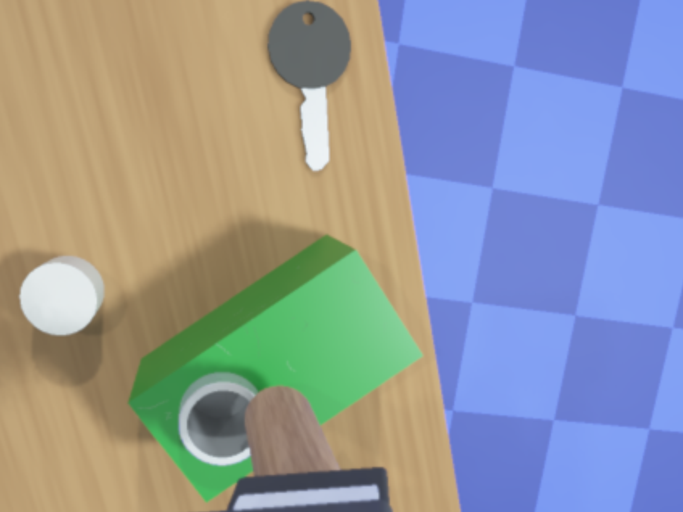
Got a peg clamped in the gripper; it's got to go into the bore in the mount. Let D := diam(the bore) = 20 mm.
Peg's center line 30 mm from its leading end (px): (290, 455)
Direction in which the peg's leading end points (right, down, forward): [-0.19, -0.24, 0.95]
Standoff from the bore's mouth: 7 mm
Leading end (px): (278, 418)
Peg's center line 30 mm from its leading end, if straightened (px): (290, 455)
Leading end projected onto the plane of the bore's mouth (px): (276, 411)
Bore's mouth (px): (223, 424)

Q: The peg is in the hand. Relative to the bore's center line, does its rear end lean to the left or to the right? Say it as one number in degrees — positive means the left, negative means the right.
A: 0
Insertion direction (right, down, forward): [-0.19, -0.24, 0.95]
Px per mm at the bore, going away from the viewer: 3.4
